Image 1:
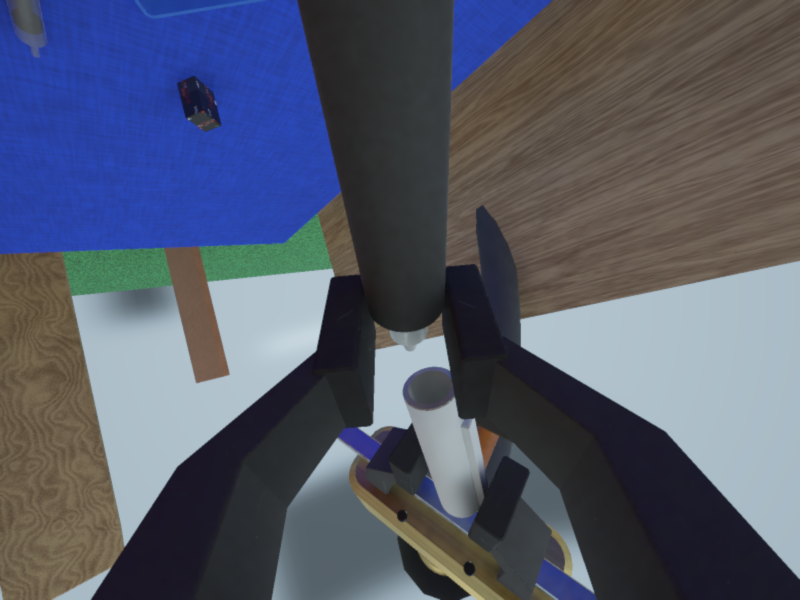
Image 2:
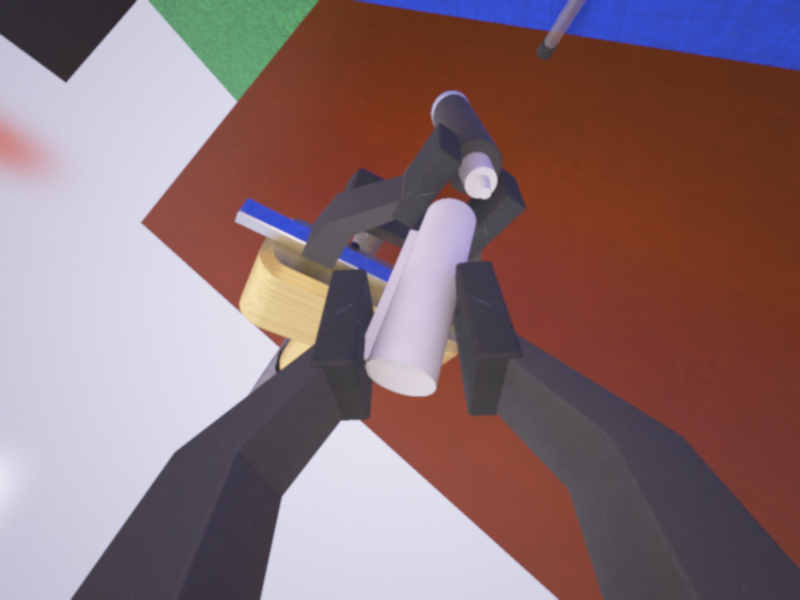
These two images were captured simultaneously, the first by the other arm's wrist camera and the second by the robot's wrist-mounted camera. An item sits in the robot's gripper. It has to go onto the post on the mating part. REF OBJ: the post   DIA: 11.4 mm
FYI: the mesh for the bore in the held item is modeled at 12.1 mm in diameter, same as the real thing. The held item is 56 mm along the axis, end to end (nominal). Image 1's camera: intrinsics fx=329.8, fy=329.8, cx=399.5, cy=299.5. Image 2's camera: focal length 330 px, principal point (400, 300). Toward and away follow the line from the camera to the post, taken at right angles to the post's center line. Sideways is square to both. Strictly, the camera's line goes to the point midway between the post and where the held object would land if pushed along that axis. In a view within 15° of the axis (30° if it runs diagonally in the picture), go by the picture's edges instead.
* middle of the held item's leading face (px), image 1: (429, 386)
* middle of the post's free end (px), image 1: (410, 346)
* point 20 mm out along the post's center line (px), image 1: (413, 380)
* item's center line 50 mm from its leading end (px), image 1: (458, 485)
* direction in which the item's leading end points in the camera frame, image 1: [-0.25, -0.83, -0.51]
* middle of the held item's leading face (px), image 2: (450, 220)
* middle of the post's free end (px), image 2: (485, 193)
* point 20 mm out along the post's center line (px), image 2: (500, 227)
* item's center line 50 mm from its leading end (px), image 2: (407, 355)
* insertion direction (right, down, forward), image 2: [0.00, -0.68, 0.74]
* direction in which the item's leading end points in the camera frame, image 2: [0.29, -0.75, 0.60]
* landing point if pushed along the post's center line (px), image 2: (449, 216)
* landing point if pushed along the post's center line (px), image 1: (429, 381)

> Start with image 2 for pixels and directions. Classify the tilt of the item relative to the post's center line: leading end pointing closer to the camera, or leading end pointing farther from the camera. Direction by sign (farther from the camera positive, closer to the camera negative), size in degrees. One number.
-1

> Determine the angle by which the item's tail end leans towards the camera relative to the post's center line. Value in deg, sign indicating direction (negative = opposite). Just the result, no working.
-1

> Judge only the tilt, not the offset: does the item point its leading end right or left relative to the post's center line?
right

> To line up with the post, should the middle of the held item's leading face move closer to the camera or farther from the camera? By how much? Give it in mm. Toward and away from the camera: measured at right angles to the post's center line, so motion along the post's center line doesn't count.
closer, 2.9 mm

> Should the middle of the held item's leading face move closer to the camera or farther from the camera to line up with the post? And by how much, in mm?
closer, 2.9 mm

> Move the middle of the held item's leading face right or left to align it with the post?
right

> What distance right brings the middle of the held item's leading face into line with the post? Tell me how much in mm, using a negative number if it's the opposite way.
12.3
